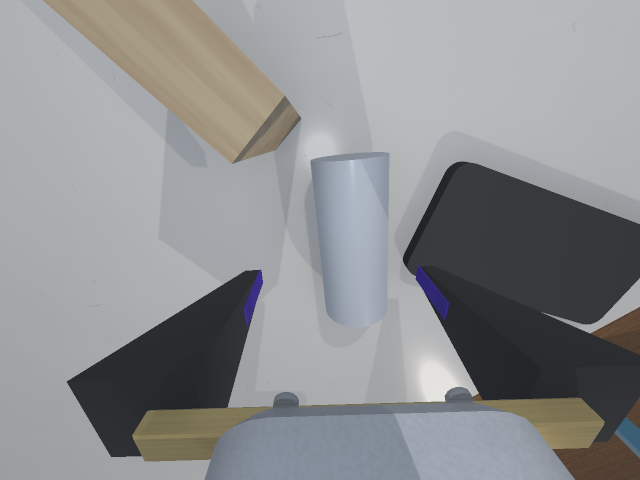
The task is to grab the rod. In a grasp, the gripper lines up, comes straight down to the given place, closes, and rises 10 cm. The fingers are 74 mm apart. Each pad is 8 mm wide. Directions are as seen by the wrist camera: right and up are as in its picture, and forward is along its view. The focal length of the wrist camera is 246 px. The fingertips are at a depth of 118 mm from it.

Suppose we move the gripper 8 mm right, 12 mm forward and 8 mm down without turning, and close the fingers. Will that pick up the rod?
Yes

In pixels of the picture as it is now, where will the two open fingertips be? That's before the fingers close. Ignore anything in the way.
(282, 287) and (422, 284)

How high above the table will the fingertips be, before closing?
21 mm
